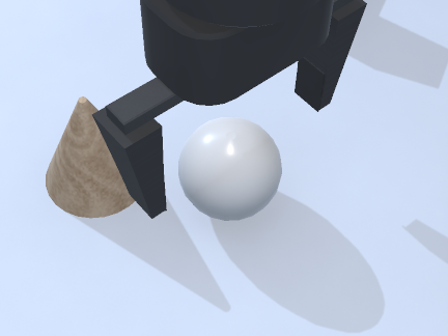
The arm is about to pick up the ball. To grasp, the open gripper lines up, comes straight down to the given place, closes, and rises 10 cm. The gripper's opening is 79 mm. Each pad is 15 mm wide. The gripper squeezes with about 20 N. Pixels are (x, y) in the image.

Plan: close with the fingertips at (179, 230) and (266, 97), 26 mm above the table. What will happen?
It's held firmly, and lifts cleanly.
